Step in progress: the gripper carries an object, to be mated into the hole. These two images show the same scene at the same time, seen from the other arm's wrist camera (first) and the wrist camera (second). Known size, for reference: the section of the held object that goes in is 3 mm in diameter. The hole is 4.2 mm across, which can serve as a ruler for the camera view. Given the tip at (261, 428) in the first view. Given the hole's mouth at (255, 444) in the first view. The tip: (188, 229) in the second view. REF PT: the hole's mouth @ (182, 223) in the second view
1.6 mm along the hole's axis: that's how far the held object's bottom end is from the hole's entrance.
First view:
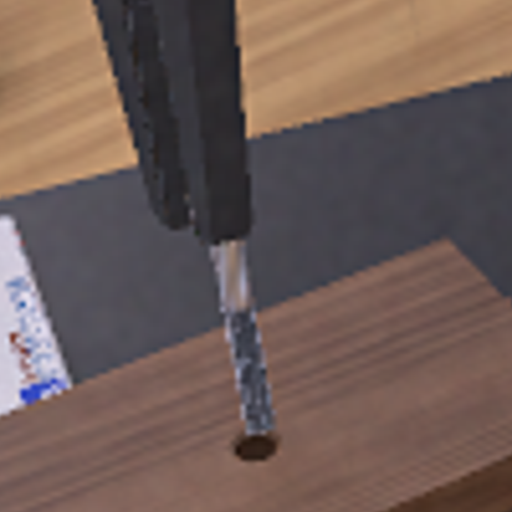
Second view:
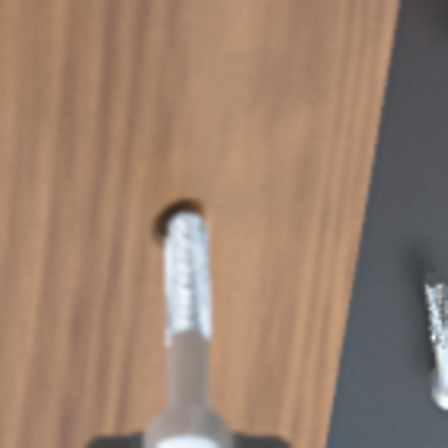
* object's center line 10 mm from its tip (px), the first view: (243, 330)
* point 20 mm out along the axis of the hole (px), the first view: (223, 280)
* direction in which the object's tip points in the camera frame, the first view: [0.12, 0.92, 0.38]
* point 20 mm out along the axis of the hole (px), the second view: (277, 435)
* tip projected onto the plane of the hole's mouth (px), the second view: (181, 214)
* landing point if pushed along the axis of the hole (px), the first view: (263, 440)
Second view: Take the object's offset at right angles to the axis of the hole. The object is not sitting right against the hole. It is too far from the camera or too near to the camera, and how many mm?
Too near to the camera, by 0.9 mm.
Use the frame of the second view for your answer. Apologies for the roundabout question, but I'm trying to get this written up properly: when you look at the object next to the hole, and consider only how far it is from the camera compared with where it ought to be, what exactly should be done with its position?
Move it farther from the camera
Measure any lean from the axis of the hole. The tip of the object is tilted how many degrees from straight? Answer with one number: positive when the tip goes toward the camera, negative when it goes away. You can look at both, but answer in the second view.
-14°
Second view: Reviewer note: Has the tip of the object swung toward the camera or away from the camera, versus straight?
The tip has swung 14° away from the camera.
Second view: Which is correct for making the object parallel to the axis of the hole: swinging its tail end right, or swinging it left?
right
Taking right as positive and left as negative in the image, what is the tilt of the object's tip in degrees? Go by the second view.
15°
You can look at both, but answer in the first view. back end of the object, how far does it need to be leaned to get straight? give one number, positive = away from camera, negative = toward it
-20°
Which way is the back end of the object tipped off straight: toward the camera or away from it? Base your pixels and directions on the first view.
The back end is tipped away from the camera.
